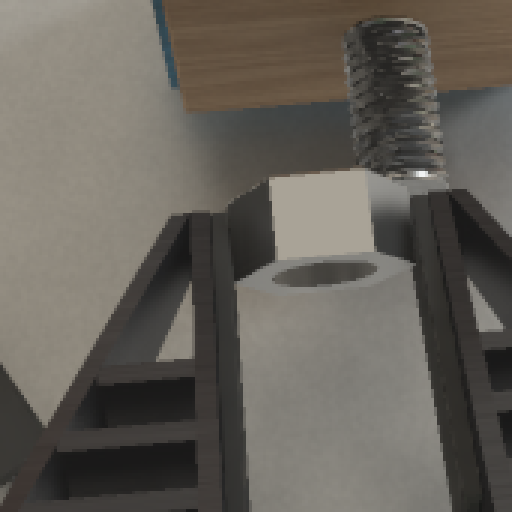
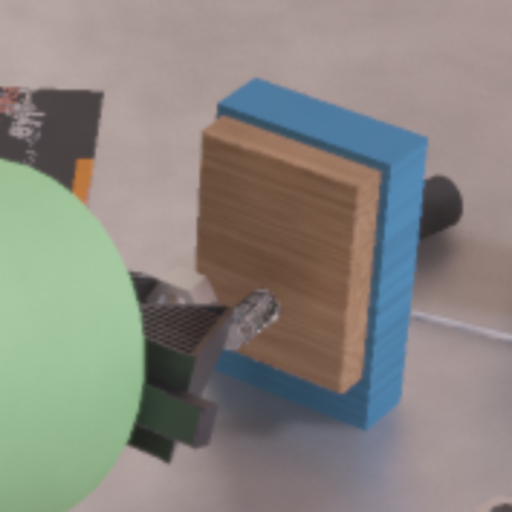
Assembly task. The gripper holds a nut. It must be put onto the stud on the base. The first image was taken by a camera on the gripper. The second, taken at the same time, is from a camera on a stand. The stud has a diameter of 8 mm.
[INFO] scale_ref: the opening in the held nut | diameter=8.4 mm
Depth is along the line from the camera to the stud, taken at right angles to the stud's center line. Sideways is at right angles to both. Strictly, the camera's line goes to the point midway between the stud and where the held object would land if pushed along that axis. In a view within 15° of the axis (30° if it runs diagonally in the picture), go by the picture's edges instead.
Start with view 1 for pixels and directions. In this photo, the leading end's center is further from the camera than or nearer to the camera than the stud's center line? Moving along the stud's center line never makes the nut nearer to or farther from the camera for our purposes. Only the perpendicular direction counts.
Nearer

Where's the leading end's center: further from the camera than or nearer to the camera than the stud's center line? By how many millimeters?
Nearer, 8 mm

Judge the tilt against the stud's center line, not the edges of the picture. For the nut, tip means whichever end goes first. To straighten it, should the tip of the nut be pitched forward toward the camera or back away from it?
The tip should be pitched back away from the camera.

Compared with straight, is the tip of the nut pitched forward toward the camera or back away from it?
The tip is pitched forward toward the camera.
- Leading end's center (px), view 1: [316, 192]
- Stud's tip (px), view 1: [404, 192]
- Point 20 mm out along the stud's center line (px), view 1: [434, 425]
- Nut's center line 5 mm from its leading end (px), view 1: [322, 252]
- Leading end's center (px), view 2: [192, 295]
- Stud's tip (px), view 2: [226, 334]
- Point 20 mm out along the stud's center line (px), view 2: [172, 375]
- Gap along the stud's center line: 2 mm
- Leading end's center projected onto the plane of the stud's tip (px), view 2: [197, 291]
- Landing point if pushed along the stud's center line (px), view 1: [313, 169]
